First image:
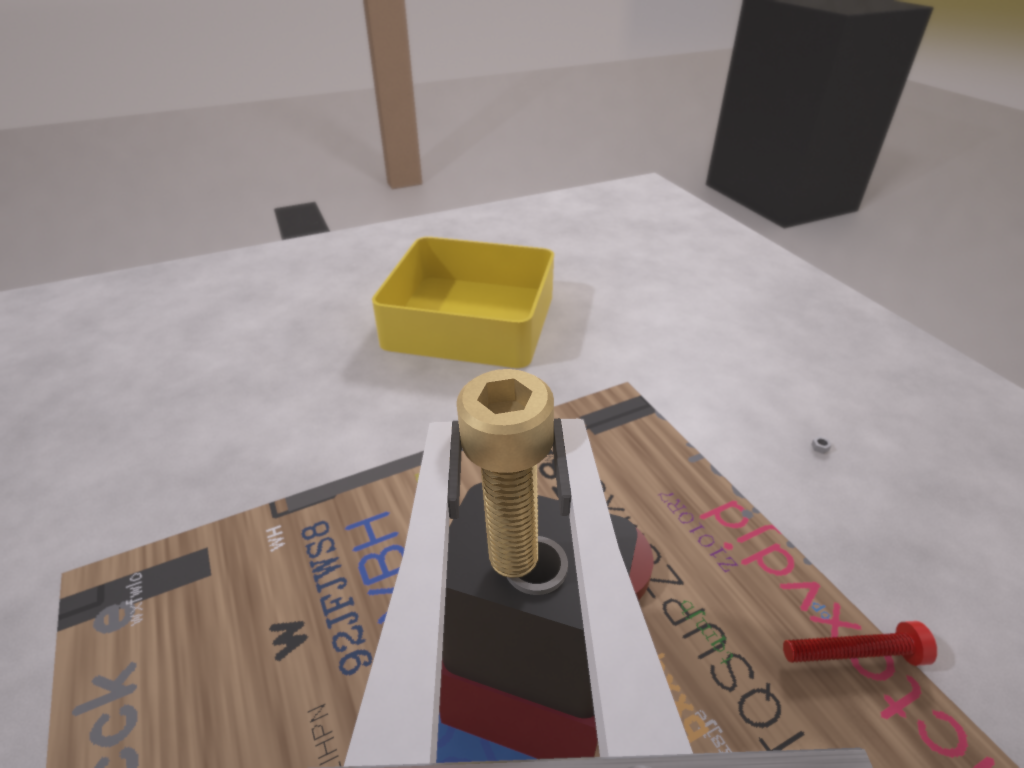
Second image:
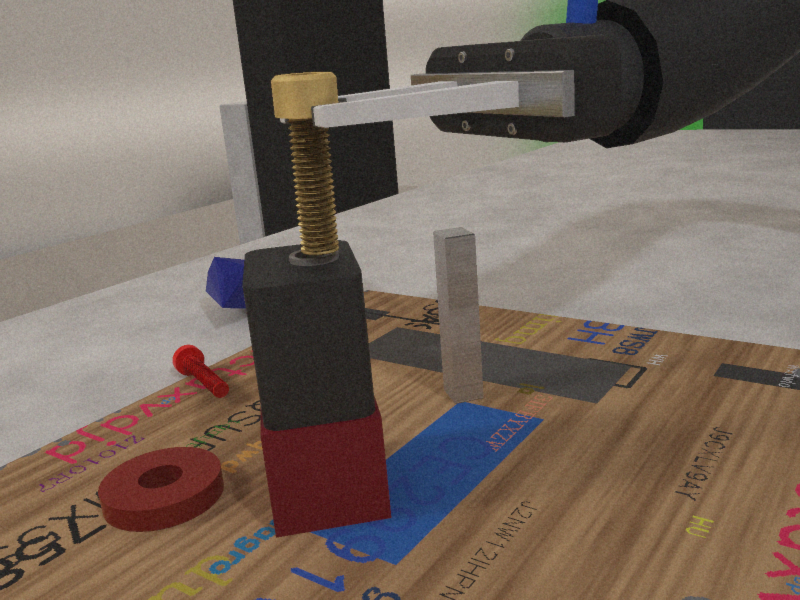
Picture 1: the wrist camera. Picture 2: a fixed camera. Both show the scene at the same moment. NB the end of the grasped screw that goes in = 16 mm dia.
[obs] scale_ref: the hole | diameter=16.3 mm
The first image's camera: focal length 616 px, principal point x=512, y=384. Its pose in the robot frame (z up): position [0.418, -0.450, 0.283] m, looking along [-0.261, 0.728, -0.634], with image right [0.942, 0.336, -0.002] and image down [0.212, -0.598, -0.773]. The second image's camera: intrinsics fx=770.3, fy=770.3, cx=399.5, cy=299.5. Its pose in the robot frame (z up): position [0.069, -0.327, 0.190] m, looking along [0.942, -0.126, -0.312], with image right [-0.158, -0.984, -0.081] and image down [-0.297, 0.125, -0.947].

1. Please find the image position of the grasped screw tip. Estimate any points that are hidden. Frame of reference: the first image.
x=513, y=557

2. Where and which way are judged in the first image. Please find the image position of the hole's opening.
x=536, y=562

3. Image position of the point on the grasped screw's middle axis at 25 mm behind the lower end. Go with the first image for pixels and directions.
x=511, y=508

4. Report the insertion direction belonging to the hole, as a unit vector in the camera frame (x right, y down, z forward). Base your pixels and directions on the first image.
[0.00, 0.77, 0.63]

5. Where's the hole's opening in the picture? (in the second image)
x=313, y=253

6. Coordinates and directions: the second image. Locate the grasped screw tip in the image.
x=320, y=250

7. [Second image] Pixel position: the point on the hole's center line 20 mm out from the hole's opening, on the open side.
x=308, y=206

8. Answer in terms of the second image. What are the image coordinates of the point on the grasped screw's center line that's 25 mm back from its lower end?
x=314, y=190

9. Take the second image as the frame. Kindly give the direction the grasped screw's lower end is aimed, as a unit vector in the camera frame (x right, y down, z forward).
[0.06, 0.94, 0.33]

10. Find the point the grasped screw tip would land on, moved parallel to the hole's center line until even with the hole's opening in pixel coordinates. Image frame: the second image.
x=321, y=256

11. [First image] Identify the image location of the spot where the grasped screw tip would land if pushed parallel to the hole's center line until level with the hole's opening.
x=513, y=562

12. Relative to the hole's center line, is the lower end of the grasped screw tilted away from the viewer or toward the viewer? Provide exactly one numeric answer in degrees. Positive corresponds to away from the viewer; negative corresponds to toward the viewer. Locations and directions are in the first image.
1

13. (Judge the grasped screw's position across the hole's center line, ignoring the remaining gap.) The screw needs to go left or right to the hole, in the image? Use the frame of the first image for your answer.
Right

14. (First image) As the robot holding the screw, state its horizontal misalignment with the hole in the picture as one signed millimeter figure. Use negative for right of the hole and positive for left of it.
+7 mm

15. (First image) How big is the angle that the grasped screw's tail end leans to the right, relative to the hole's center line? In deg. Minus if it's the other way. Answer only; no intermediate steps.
-2

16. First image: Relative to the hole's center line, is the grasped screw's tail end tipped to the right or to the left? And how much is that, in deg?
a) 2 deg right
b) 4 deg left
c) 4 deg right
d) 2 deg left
d

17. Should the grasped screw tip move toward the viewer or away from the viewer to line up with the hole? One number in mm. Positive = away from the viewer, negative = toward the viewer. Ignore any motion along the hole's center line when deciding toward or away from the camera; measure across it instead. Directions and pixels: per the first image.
0

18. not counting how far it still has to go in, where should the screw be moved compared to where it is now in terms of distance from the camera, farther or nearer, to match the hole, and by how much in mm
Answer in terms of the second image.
farther, 7 mm
